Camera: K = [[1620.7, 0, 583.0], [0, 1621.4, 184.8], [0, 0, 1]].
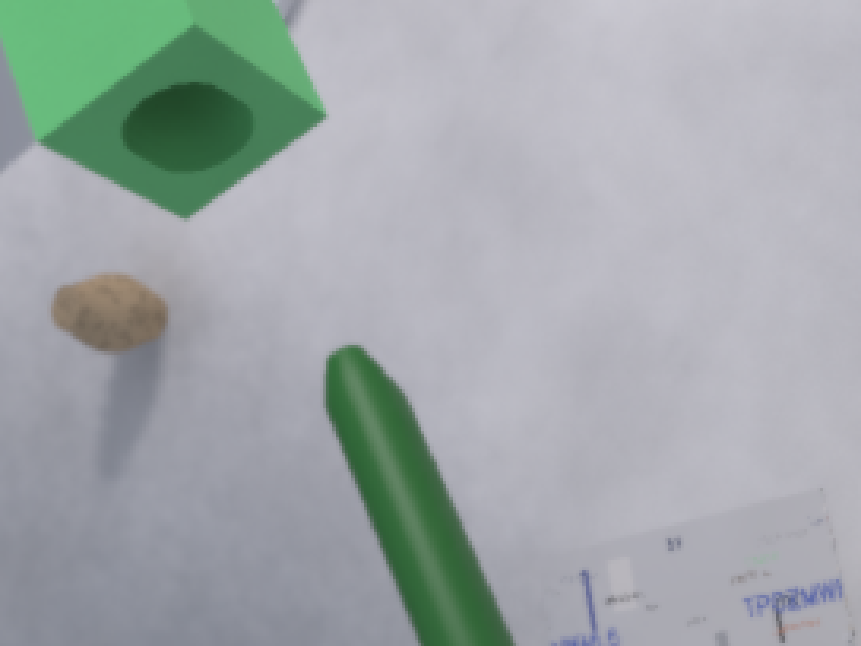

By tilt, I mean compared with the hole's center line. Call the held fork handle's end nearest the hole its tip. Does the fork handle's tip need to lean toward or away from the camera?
It needs to lean toward the camera.

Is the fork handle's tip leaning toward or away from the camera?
It's leaning away from the camera.

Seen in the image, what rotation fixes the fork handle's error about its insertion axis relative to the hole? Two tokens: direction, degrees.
anticlockwise 8

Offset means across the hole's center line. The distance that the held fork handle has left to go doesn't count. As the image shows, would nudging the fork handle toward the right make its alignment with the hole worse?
Yes
